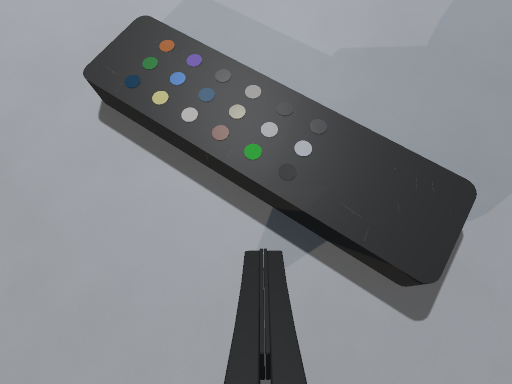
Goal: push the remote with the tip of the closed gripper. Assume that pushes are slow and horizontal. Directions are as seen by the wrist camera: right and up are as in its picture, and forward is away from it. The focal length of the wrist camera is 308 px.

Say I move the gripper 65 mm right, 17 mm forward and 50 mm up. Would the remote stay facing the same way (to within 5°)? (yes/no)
no

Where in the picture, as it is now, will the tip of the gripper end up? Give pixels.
(407, 139)
